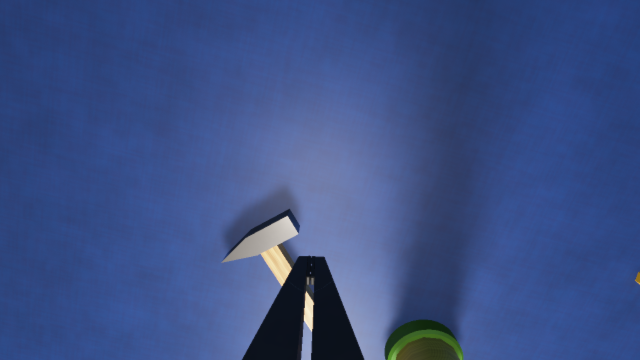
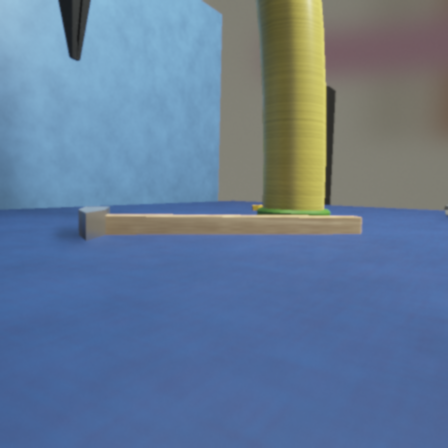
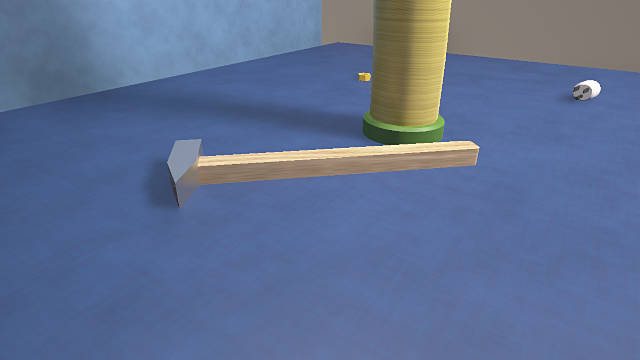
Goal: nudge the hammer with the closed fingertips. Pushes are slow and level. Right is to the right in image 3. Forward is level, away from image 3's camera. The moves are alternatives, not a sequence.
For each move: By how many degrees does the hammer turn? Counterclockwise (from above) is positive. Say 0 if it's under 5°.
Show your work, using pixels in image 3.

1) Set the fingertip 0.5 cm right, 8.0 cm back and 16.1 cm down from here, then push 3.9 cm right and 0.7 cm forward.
Center of mass: [212, 165]
Path: [138, 166] to [188, 163]
Looking along the push, its line passes 0.1 cm right of the center of mass.
That leaves almost no lever to turn it.
Answer: 0

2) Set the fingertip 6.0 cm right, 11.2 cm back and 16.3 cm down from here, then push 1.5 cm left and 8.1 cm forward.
Center of mass: [212, 165]
Path: [194, 187] to [203, 146]
Looking along the push, its line passes 1.0 cm left of the center of mass.
Pushing on the left turns it clockwise.
Answer: -24

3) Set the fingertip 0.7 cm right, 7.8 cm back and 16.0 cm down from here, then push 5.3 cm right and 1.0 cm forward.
Center of mass: [212, 165]
Path: [141, 164] to [208, 160]
The line of the push goes through the center of mass.
That leaves almost no lever to turn it.
Answer: 0

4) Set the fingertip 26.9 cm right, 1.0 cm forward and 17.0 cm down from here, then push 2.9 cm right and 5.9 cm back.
Center of mass: [212, 165]
Path: [429, 140] to [476, 163]
Looking along the push, its line passes 22.0 cm left of the center of mass.
Pushing on the left turns it clockwise.
Answer: -9

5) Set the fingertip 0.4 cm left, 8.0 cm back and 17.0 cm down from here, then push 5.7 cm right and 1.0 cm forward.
Center of mass: [212, 165]
Path: [129, 176] to [200, 171]
The line of the push goes through the center of mass.
That leaves almost no lever to turn it.
Answer: 0

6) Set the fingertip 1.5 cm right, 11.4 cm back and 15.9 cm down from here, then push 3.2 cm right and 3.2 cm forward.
Center of mass: [212, 165]
Path: [133, 182] to [188, 165]
Looking along the push, its line passes 0.1 cm left of the center of mass.
That leaves almost no lever to turn it.
Answer: 0
